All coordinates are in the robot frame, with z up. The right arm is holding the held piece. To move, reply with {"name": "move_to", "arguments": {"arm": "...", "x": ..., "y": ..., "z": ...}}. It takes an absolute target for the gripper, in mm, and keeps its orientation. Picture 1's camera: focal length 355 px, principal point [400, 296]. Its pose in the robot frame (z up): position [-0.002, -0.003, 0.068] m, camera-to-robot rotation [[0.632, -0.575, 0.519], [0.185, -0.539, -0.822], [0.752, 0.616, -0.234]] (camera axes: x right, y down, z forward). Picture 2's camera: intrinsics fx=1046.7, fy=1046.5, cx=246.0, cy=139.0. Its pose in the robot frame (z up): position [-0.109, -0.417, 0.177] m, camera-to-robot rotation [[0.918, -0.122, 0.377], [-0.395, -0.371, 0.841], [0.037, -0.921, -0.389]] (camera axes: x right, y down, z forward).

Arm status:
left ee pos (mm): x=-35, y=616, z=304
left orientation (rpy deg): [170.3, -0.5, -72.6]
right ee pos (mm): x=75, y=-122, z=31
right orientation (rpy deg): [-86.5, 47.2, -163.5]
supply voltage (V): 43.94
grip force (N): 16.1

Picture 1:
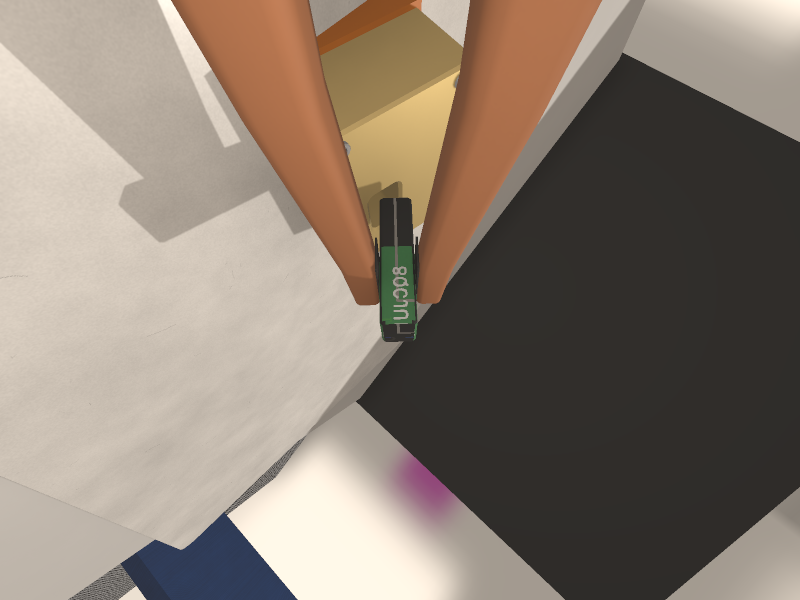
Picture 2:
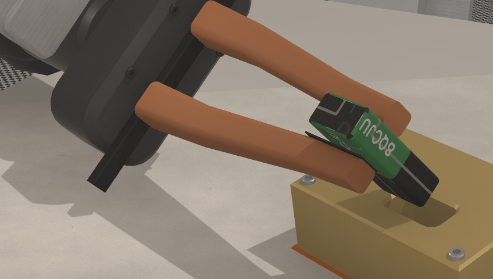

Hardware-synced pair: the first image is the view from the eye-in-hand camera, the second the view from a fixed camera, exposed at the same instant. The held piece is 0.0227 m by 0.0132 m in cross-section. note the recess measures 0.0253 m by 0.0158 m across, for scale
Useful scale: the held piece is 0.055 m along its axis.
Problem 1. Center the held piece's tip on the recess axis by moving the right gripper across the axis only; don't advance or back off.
{"name": "move_to", "arguments": {"arm": "right", "x": 76, "y": -126, "z": 31}}
